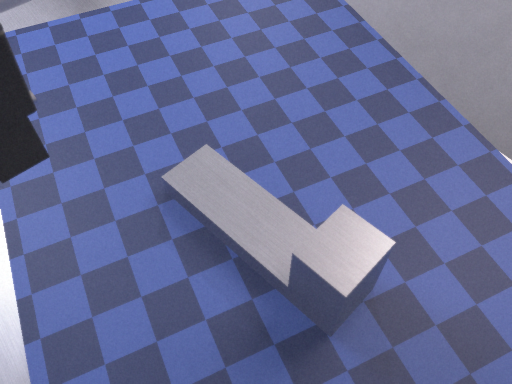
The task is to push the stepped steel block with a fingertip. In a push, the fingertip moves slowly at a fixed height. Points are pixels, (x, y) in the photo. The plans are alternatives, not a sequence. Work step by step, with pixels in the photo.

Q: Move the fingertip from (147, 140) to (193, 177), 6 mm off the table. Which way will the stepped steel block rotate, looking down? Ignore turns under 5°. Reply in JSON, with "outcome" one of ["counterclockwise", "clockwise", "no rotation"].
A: Center of mass: (286, 241)
The line of the push goes through the center of mass.
That leaves almost no lever to turn it.
Answer: {"outcome": "no rotation"}

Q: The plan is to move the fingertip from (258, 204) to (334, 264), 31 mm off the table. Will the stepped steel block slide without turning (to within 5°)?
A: Center of mass: (286, 241)
The line of the push goes through the center of mass.
That leaves almost no lever to turn it.
Answer: Yes
